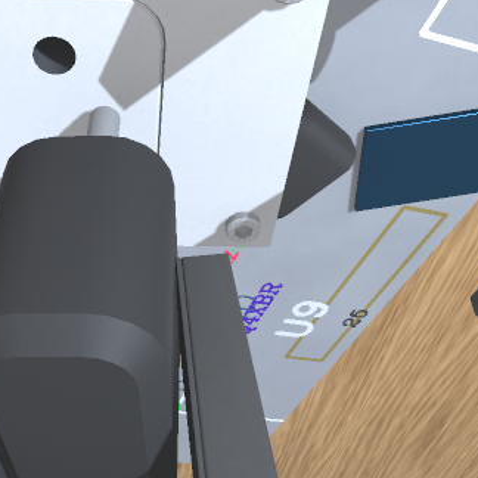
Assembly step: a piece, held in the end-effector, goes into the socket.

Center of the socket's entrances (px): [58, 114]
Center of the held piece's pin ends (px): [111, 169]
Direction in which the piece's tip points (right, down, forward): [0.05, -0.75, 0.66]
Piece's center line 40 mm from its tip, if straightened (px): [105, 399]
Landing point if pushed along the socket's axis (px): [112, 161]
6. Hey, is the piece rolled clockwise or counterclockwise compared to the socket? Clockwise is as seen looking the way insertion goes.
Counterclockwise
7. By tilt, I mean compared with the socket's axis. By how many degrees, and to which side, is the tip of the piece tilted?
3.6° to the right
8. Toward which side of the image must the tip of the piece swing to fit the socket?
Left
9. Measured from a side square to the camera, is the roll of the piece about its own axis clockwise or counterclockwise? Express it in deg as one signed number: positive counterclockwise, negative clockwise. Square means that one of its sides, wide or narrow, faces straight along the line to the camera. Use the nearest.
+11.1
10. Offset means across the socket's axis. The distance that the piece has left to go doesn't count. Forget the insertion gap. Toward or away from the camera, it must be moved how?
Toward the camera
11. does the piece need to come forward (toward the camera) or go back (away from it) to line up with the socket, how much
forward, 7.9 mm
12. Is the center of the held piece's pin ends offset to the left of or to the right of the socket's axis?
Right
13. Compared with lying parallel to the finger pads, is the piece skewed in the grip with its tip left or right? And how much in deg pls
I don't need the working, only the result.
Right, 6.4°
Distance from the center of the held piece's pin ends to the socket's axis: 11.5 mm
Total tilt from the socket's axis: 3.6°
